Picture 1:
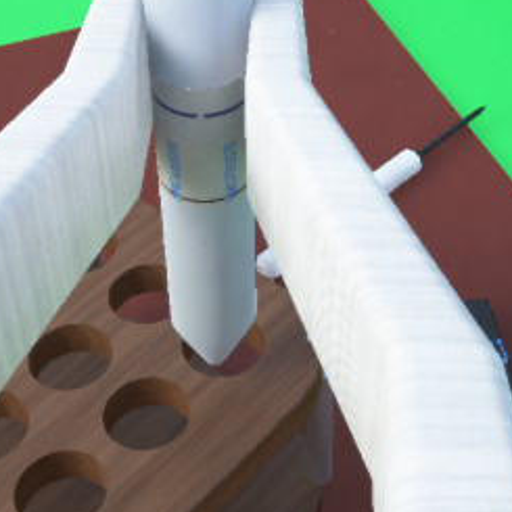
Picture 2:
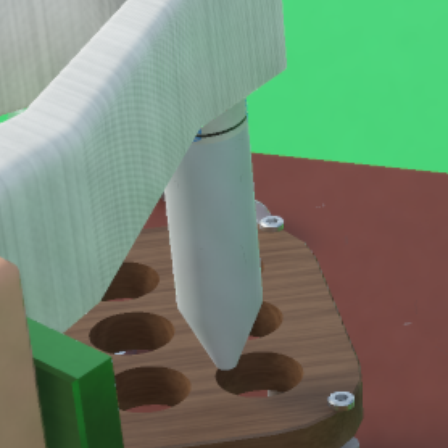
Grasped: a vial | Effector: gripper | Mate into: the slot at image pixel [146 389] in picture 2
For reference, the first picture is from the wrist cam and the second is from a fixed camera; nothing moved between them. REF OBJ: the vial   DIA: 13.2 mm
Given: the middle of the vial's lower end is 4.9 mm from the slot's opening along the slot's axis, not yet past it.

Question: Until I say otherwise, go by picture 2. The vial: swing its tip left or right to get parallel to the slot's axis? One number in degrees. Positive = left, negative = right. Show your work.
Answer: Tip at (226, 363)
30 mm back along its center line: (210, 197)
If it were straight, that would be at (214, 191)
The difference has a component of 5.1 px left
At about 6.74 px/mm, that's 5.1 / 6.74 = 0.8 mm
Its tail end leans asin(0.8 / 30) = 2° that way, so its tip points right
=> 2
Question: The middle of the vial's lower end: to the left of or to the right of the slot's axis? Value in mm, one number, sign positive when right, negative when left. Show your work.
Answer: Tip at (226, 363), slot at (146, 389)
Gap along the axis ≈ 4.9 mm
Pushed straight in, it lands at (228, 390)
Its miss has a component of 81.2 px right
Scale that way ≈ 6.37 px/mm
Offset = 81.2 / 6.37 = 12.7 mm
=> 12.7
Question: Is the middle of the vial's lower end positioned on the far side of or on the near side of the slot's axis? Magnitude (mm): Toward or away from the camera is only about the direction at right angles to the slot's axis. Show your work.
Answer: Picture 2: tip at (226, 363), slot at (146, 389)
Picture 1: tip at (215, 356), slot at (147, 412)
Let g be the gap along the axis, d the offset away from picture 2's camera, and s the offset to the right in picture 2
s ≈ 12.7 mm
In picture 2 it looks 2.9 mm out along the axis: 0.85 g + 0.52 d - 0.01 s = 2.9
In picture 1 it looks 12.1 mm across the axis (right is positive): -0.53 d + 0.85 s = 12.1
Solving: g = 5.1 mm, d = -2.5 mm
=> 2.5 mm to the near side
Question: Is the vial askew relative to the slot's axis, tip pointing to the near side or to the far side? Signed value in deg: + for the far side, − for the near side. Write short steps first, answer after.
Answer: If it were straight, the vial would be seen about 59° from end-on
It's seen about 56° from end-on
Its tail end leans 59 - 56 = 3° to the near side, so its tip points to the far side
=> 3
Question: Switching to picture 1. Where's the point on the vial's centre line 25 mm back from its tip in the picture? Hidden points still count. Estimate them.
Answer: (210, 256)
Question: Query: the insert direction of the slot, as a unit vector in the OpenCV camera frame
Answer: [0.00, 0.79, 0.62]
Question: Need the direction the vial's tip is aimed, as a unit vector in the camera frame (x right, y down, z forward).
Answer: [-0.03, 0.74, 0.67]
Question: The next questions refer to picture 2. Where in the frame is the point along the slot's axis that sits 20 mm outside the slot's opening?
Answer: (136, 277)
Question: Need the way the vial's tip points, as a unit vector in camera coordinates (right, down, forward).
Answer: [0.03, 0.79, 0.61]
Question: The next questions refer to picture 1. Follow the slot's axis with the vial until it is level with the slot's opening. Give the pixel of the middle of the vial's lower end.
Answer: (217, 376)
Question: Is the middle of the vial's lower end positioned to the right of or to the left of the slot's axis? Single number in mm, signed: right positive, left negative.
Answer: 11.8
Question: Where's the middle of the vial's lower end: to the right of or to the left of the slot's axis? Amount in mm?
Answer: 11.8 mm right
